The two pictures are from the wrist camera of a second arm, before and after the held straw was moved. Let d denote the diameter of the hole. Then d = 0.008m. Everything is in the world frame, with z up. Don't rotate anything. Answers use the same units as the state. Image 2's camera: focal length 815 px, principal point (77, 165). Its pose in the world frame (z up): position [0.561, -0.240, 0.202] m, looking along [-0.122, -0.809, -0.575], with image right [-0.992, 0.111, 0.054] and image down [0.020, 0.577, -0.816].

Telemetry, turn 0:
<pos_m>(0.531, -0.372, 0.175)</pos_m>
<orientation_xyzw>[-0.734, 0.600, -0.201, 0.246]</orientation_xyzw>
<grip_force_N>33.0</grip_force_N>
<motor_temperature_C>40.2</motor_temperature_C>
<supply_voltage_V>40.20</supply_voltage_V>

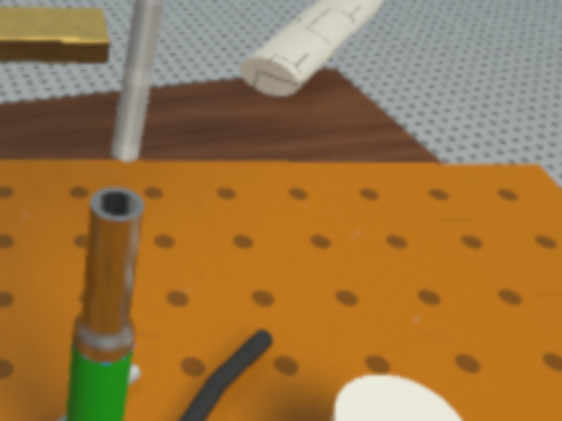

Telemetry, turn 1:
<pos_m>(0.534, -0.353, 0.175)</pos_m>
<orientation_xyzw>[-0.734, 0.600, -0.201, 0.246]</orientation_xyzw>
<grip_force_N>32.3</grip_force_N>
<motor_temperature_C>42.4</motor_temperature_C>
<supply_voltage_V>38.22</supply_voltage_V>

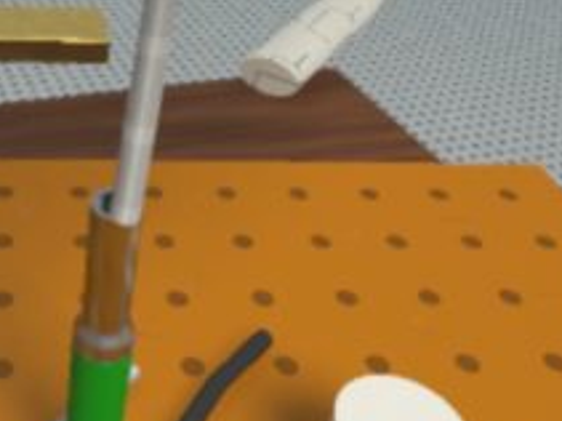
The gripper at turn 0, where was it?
(0.531, -0.372, 0.175)
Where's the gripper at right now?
(0.534, -0.353, 0.175)
